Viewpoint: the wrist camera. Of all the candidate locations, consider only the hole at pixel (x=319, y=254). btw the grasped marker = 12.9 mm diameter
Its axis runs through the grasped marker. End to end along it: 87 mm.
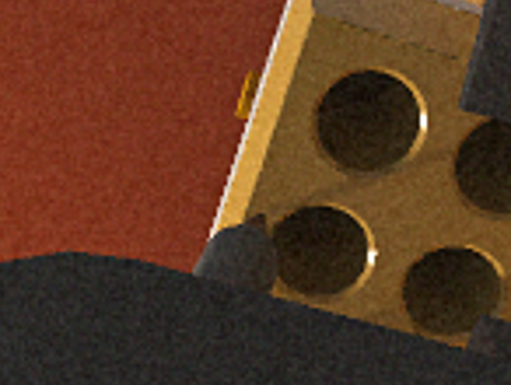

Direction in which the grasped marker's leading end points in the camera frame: [0.15, -0.41, 0.90]
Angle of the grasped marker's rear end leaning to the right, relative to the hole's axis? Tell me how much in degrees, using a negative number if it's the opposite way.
-8
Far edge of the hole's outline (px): (320, 299)
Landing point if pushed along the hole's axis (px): (261, 215)
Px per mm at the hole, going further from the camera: 4.9
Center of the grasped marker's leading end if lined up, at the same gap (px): (319, 254)
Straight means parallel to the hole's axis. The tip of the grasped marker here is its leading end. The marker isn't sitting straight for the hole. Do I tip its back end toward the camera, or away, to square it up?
Away
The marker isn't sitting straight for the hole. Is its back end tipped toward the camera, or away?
Toward
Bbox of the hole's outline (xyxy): [269, 207, 369, 298]
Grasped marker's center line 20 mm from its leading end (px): (243, 255)
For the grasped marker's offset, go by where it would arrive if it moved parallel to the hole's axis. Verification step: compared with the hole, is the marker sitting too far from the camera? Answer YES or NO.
NO
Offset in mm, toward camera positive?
8.0 mm
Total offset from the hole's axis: 13.3 mm
